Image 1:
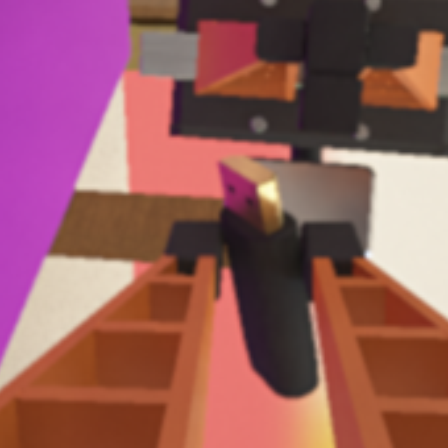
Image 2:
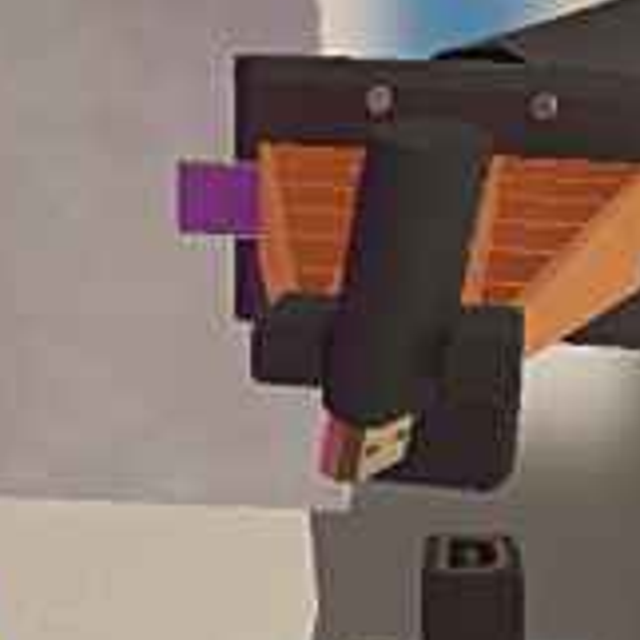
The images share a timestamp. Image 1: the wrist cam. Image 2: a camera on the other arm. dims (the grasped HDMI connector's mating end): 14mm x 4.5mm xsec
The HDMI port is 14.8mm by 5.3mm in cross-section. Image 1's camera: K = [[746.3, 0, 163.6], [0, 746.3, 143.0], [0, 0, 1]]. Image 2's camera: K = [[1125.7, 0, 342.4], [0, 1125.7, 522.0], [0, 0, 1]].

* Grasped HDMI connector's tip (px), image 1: (248, 167)
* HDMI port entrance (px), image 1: (326, 132)
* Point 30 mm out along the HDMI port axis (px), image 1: (313, 287)
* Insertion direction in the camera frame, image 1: [0.07, -1.00, -0.04]
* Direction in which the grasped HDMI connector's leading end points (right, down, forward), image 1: [-0.20, -0.91, -0.37]
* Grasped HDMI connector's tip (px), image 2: (366, 463)
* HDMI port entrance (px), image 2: (472, 553)
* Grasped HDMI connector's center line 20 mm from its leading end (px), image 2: (394, 321)
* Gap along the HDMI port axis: 6.5 mm
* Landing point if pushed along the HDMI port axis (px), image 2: (366, 513)
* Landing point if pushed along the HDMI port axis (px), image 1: (251, 128)
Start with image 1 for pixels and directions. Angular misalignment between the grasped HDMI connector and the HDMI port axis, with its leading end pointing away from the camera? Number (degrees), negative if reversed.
-22
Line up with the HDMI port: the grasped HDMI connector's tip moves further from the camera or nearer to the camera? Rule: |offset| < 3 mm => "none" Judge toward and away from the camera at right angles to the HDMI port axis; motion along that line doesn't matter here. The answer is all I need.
Further
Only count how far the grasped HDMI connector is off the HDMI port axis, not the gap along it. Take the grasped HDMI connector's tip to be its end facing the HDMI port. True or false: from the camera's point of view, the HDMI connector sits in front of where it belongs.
True
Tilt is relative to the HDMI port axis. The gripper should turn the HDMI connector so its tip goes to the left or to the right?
So the tip goes to the right.
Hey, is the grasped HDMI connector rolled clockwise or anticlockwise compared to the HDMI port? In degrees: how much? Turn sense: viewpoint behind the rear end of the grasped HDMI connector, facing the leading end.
32° clockwise
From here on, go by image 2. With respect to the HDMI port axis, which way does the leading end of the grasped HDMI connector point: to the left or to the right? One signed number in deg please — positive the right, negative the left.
-11
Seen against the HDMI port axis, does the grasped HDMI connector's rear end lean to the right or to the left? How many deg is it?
11° right
